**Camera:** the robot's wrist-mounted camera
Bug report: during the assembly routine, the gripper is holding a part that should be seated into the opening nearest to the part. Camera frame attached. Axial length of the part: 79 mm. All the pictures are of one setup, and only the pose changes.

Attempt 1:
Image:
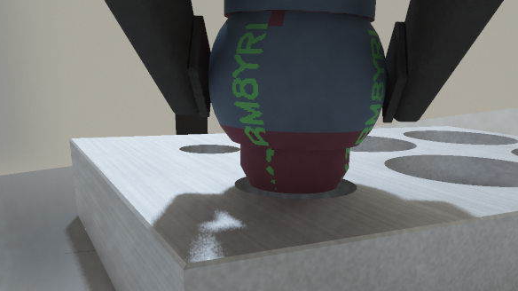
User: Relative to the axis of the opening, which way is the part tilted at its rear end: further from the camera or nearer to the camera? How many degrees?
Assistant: 0°
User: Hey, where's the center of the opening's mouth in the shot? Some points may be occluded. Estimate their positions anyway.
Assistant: (295, 184)

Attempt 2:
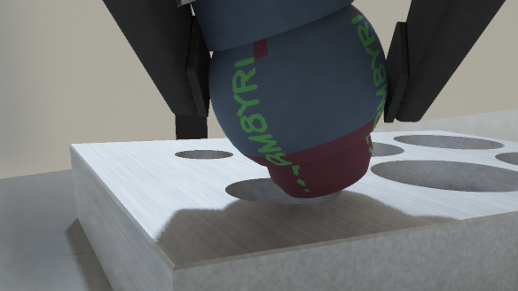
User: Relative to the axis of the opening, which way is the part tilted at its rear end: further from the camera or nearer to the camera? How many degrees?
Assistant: Nearer, 11°
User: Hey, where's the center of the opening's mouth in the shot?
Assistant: (283, 189)

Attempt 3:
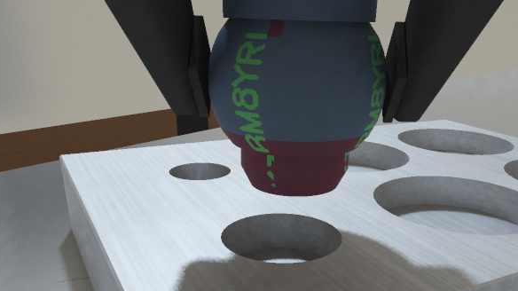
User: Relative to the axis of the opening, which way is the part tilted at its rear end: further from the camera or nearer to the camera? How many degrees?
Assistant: 0°
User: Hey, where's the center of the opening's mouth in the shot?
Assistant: (281, 235)

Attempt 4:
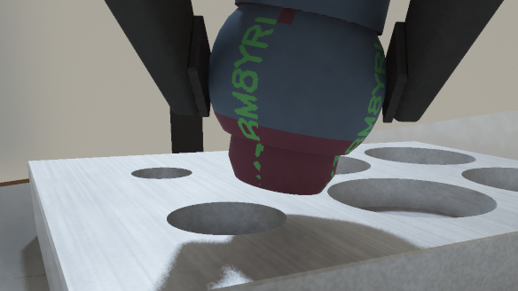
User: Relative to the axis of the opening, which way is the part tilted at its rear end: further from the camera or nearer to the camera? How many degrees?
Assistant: Nearer, 1°
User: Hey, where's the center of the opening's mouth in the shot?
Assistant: (227, 216)

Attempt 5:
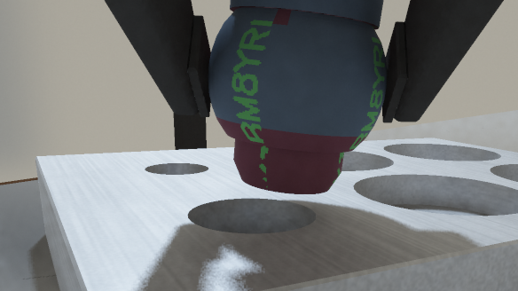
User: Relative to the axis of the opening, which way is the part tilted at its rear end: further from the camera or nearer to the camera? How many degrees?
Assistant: 0°
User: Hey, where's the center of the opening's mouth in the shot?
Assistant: (252, 213)
